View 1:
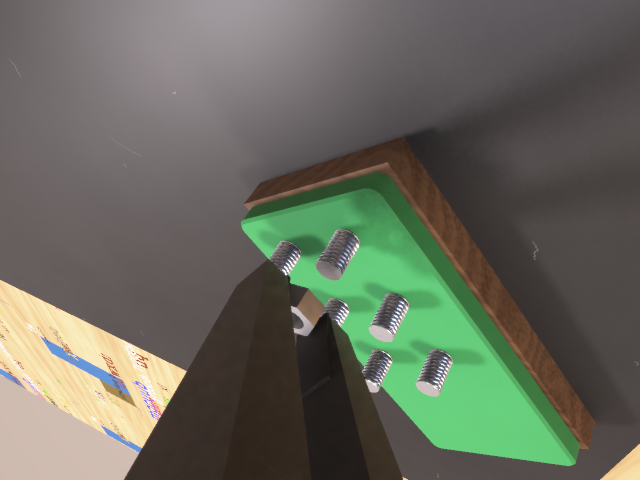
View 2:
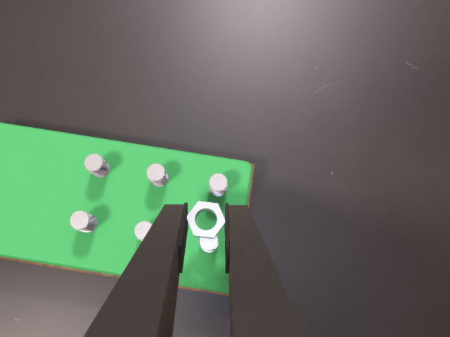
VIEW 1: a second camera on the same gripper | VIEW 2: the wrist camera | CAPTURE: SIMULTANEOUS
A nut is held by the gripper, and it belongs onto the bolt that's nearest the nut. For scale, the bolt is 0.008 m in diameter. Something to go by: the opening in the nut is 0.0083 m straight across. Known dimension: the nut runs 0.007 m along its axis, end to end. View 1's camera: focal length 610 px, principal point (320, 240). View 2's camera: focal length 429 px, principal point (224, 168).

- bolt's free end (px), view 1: (328, 271)
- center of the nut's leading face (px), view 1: (301, 299)
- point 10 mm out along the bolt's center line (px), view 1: (310, 299)
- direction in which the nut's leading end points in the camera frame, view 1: [0.45, -0.70, 0.55]
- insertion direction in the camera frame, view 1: [0.45, -0.70, 0.55]
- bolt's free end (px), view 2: (208, 240)
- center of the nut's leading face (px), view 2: (206, 221)
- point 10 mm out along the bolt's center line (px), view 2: (208, 238)
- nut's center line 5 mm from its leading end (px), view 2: (206, 219)
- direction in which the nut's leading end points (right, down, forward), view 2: [-0.02, 0.24, 0.97]
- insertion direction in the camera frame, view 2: [-0.02, 0.24, 0.97]
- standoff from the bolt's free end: 7.8 mm
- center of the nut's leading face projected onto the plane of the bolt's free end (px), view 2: (206, 223)
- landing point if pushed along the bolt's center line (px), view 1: (315, 277)
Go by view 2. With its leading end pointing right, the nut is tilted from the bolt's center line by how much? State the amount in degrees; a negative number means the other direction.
0
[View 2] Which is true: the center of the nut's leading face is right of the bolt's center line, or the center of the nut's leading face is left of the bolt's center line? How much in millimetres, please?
left, 0.8 mm
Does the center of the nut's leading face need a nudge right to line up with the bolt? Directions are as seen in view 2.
yes
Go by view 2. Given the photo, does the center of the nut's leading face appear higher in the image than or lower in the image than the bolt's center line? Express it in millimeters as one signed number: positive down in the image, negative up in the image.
-6.9
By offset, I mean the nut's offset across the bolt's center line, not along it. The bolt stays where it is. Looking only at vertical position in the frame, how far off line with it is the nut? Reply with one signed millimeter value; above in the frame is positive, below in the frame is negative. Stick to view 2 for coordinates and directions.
+6.9 mm
